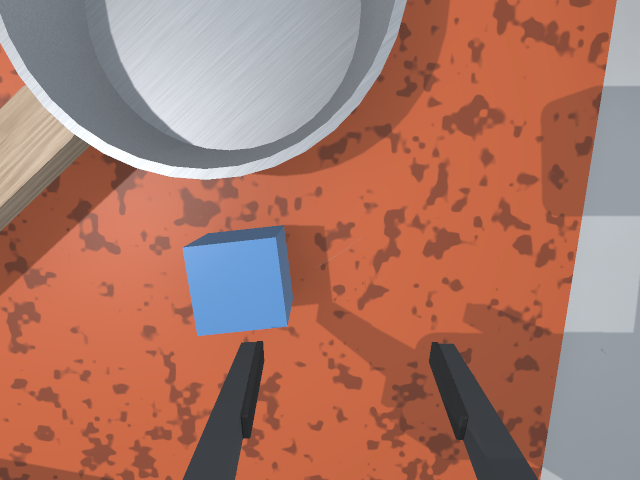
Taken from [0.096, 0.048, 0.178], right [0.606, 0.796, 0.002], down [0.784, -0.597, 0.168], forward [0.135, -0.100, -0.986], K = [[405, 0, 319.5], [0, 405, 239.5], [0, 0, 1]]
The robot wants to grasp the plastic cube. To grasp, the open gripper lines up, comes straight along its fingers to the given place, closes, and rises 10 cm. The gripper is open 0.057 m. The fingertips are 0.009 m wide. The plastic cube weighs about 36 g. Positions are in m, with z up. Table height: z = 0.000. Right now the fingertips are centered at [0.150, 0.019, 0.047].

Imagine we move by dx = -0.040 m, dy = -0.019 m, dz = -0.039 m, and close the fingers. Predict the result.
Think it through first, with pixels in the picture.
Open fingertips: [182, 266] and [314, 267]
Their height above the table: 0.009 m
Way in: clear.
The fingers overlap it by 0.027 m from their tips.
Width at the pads: 0.035 m
Once gripped, the pads press on it about 5° from head-on.
Weight: about 36 g
Center of mass: [244, 275]
The pads can hold that.
Answer: It's held firmly, and lifts cleanly.

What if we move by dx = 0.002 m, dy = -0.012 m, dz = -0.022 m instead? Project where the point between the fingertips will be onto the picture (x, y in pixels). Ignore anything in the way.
[323, 348]

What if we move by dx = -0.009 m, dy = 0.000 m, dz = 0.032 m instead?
[333, 377]
